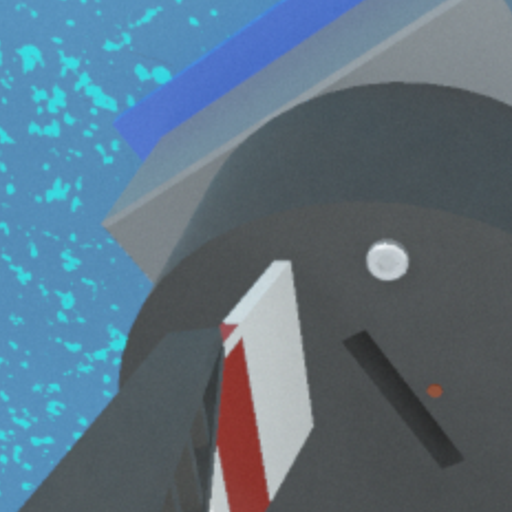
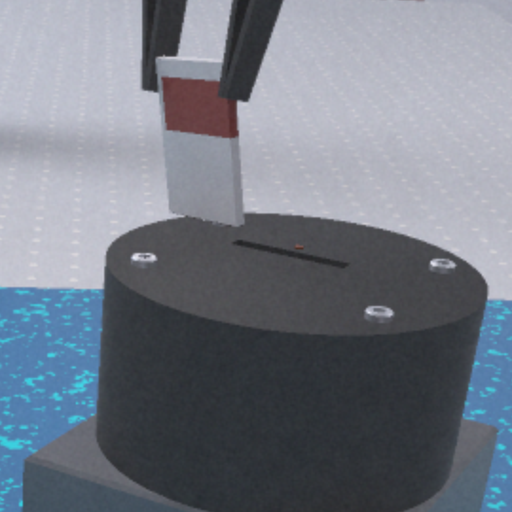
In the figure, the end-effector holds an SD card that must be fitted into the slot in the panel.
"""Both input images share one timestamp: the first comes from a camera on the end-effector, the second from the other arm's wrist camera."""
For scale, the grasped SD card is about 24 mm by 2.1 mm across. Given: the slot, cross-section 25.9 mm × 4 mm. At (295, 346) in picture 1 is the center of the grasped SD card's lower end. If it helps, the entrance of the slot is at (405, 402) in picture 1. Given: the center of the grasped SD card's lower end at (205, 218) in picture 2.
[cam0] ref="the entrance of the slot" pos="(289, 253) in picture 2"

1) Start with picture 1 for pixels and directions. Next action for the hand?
Swing the SD card's tail end 8° right and 6° to the far side, pivoting on its leading end. Twist it 27° counterclockwise, as seen from its tail end. Move the SD card 16.1 mm right and 9.1 mm to the far side. Then push it straight in.
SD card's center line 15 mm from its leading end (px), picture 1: (255, 404)
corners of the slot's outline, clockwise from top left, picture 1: (340, 341), (365, 329), (465, 460), (442, 469)
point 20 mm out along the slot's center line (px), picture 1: (389, 504)
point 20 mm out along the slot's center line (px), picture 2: (302, 157)
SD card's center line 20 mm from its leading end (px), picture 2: (198, 120)
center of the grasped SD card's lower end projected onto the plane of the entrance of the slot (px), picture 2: (203, 242)
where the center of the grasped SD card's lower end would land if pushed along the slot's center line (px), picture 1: (302, 324)
